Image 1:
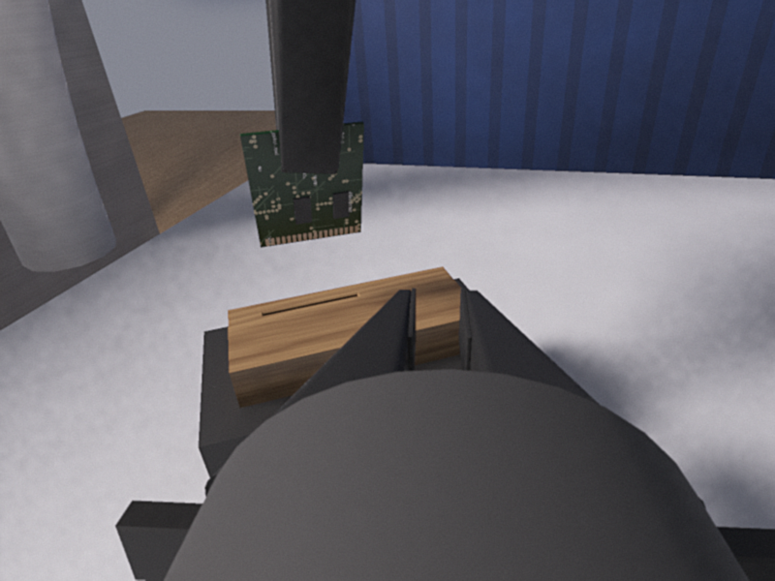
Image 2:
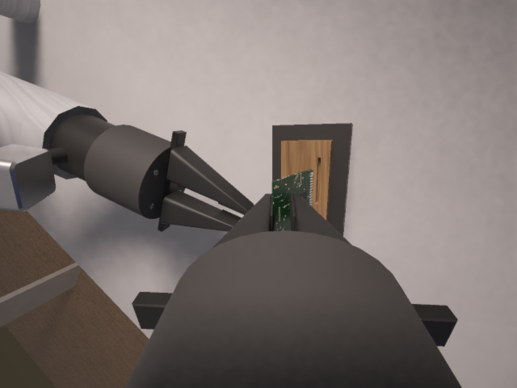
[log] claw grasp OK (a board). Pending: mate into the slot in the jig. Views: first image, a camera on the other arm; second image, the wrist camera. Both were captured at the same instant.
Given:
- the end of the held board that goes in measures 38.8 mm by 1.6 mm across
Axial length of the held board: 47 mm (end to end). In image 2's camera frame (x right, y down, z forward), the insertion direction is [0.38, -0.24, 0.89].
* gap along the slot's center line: 28.9 mm
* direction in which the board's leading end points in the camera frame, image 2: [0.66, -0.24, 0.71]
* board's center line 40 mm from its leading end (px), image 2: [280, 209]
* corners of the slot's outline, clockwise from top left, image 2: [317, 158], [320, 158], [318, 203], [315, 203]

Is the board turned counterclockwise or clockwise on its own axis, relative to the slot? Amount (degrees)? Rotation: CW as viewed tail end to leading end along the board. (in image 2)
0°
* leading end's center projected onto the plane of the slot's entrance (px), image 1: [321, 302]
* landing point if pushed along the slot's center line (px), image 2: [317, 186]

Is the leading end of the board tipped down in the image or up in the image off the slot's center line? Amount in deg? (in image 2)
up, 2°

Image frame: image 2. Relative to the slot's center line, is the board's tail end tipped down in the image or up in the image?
down
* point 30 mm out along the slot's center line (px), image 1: [299, 237]
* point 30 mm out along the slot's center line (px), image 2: [311, 189]
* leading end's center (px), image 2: [311, 194]
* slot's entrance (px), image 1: [311, 303]

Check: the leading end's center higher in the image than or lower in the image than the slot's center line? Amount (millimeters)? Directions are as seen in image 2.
lower, 4.4 mm

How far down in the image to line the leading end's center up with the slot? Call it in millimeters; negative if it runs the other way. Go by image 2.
-4.4
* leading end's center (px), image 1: [311, 238]

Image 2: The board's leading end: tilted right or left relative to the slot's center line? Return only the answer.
right

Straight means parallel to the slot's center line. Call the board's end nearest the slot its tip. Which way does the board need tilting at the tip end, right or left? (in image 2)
Left
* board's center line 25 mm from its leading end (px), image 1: [307, 185]
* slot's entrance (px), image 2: [318, 181]
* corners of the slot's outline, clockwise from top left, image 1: [262, 312], [357, 292], [358, 295], [263, 315]

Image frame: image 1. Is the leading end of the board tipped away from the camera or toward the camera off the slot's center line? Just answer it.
away

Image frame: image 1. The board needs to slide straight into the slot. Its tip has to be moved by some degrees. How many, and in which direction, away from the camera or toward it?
19 degrees, toward the camera.
